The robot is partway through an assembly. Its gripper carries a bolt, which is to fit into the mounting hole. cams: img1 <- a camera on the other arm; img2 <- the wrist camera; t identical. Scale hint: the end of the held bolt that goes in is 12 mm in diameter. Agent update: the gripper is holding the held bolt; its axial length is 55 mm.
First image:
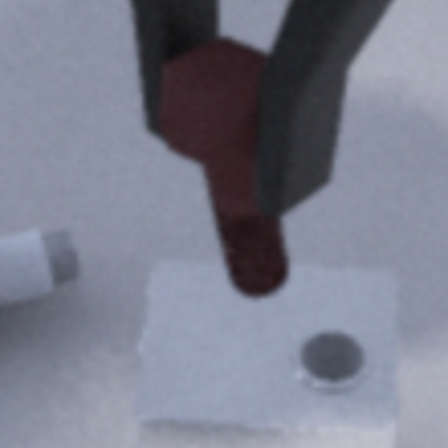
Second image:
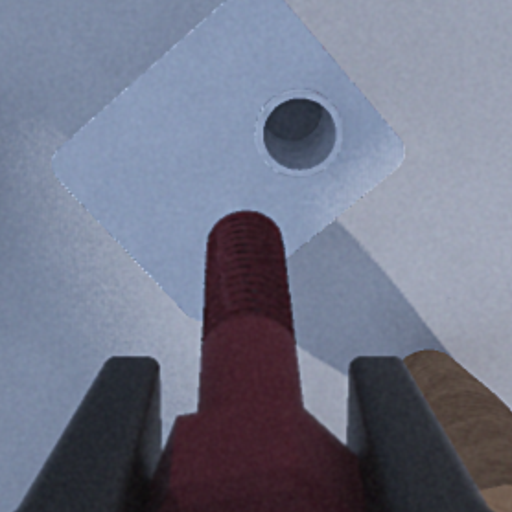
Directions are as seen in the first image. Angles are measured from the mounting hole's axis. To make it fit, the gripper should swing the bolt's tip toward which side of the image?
Left
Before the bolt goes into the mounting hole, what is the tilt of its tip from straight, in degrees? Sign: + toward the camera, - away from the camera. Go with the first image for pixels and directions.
-10°
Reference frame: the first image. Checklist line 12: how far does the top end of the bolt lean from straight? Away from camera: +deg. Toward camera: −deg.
-10°
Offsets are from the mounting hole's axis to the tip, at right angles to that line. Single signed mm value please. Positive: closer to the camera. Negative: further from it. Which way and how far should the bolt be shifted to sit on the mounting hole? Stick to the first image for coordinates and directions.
-2.9
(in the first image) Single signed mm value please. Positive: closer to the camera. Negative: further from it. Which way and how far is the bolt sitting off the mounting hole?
2.9
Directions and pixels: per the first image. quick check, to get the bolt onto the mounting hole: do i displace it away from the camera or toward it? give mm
away from the camera, 2.9 mm
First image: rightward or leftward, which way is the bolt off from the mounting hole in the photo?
leftward
